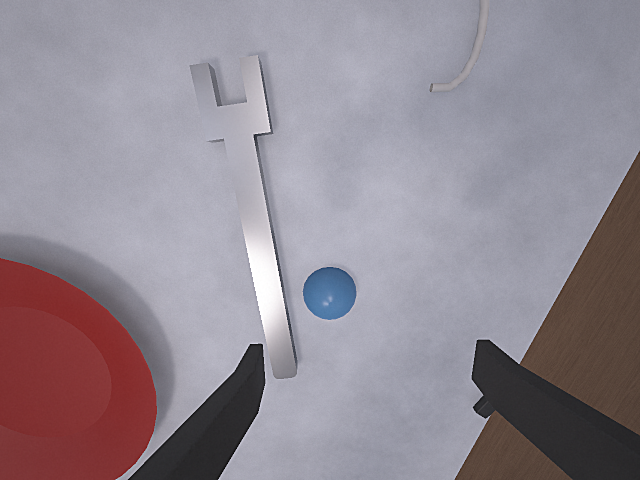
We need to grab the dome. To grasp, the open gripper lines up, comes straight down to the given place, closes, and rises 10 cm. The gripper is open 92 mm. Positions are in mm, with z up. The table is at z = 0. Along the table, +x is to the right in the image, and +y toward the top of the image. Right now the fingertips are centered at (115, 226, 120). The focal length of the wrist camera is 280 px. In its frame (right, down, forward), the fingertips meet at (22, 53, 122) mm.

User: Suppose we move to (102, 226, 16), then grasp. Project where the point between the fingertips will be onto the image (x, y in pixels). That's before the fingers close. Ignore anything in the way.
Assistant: (328, 275)

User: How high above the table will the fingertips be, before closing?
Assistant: 16 mm

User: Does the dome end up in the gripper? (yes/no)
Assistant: no

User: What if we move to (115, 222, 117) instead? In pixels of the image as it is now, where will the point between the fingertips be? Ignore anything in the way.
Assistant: (367, 364)

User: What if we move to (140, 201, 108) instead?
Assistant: (412, 388)

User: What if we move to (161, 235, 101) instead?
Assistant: (456, 320)

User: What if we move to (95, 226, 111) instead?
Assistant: (324, 350)

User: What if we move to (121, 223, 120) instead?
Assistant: (384, 367)

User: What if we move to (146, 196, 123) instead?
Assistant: (436, 421)

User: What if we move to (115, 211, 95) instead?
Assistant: (359, 355)
